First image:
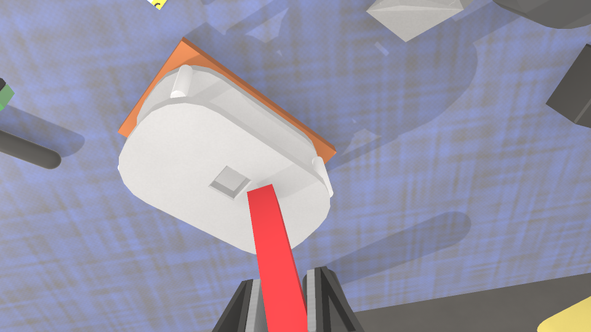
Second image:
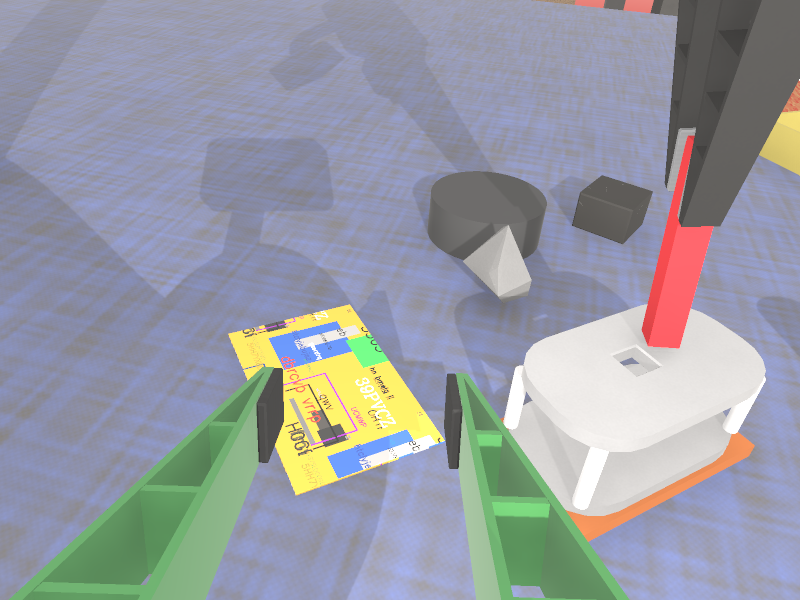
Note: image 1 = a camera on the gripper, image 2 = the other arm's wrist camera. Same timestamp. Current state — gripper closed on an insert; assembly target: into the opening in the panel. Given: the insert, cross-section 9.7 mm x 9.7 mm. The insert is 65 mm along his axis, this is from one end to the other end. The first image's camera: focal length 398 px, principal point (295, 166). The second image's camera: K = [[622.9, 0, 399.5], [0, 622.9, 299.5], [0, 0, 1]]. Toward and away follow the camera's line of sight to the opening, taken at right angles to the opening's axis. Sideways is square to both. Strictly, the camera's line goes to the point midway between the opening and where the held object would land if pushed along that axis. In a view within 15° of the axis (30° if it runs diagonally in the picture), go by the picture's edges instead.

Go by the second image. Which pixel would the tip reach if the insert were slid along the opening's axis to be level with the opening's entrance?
(658, 343)
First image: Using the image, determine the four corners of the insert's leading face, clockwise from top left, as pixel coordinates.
(246, 191), (272, 183), (279, 204), (254, 212)
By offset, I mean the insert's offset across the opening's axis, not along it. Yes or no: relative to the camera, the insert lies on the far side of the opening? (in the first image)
Yes
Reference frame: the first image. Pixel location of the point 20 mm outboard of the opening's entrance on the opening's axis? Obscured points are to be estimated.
(229, 220)
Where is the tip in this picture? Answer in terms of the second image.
(660, 338)
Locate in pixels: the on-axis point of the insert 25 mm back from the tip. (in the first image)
(272, 240)
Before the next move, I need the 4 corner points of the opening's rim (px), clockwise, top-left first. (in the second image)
(612, 354), (636, 345), (661, 365), (636, 375)
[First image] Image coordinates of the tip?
(263, 198)
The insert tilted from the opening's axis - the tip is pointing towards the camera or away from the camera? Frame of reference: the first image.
Away
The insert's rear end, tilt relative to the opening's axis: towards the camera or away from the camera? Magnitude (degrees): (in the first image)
Towards, 5.1°
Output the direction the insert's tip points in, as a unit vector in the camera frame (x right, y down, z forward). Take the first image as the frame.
[-0.19, -0.48, 0.86]
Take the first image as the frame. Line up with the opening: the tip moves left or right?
Left
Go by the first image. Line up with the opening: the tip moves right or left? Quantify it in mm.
Left, 11.9 mm
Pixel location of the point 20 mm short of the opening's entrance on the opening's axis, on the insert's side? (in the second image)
(655, 309)
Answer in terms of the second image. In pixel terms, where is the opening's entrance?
(636, 359)
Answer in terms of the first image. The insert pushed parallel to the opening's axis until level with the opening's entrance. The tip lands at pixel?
(262, 194)
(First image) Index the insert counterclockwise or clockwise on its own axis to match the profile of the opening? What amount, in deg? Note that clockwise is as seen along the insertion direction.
Counterclockwise, 35.3°
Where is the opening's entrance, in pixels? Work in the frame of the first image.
(230, 183)
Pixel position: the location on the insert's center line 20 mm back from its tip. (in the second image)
(673, 285)
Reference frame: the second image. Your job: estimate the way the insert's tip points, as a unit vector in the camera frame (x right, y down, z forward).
[0.00, 0.86, 0.51]
